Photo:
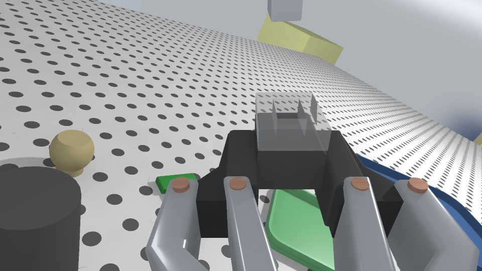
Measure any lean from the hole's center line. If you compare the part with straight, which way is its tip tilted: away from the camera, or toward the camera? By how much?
Away from the camera, 2 degrees
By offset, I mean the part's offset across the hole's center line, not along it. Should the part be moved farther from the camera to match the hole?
No
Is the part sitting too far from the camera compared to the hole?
Yes
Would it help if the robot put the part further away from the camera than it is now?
No
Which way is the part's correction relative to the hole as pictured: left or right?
Right
